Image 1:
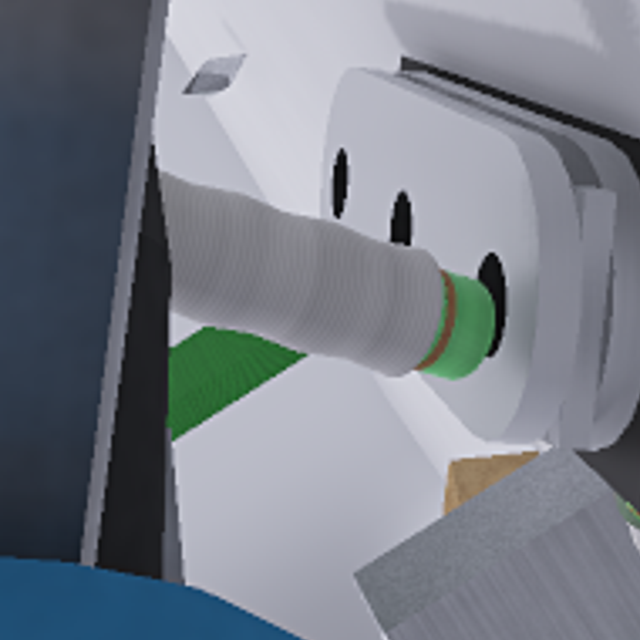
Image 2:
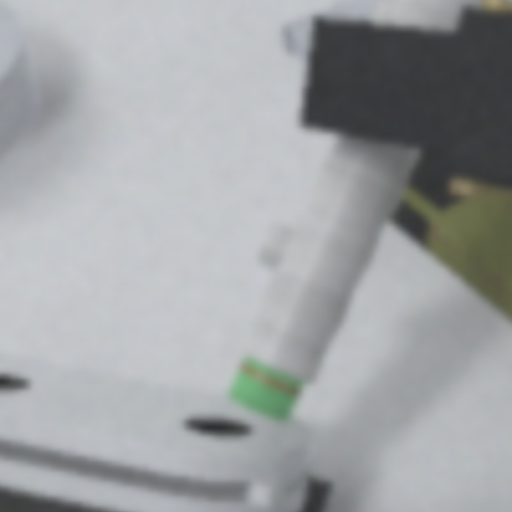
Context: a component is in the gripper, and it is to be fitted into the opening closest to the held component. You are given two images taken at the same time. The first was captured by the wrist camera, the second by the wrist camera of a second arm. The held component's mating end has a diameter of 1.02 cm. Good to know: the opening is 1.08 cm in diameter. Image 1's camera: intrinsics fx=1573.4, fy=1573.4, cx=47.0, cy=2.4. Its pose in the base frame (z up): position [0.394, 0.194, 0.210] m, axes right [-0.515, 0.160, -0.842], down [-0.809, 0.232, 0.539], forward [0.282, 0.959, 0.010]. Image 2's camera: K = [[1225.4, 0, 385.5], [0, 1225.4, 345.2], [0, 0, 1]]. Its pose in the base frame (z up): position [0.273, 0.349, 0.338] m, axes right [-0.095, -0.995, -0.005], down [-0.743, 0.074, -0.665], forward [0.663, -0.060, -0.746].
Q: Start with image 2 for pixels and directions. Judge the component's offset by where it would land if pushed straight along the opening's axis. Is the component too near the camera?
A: Yes
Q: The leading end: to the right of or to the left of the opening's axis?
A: Right
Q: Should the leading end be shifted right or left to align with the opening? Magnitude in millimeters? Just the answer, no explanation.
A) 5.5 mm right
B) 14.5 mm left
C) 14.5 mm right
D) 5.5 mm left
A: D
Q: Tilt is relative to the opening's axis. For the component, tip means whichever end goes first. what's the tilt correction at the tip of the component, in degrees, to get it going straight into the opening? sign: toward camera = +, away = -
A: -10°
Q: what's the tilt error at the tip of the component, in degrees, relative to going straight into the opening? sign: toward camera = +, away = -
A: +10°
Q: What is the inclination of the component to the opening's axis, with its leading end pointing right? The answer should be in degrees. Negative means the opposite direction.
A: -17
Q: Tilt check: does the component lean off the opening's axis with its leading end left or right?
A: Left
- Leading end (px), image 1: (464, 330)
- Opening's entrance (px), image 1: (489, 304)
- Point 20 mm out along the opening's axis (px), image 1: (297, 289)
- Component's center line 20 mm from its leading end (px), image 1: (289, 278)
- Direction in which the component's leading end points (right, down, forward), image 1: [0.91, 0.30, 0.28]
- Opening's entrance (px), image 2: (218, 426)
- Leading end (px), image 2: (256, 409)
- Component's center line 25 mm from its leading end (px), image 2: (326, 259)
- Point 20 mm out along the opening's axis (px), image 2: (233, 299)
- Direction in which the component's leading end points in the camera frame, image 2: [-0.42, 0.91, 0.00]
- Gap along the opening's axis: 4.3 mm
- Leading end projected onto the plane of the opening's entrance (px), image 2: (253, 436)
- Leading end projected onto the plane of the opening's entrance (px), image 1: (506, 333)
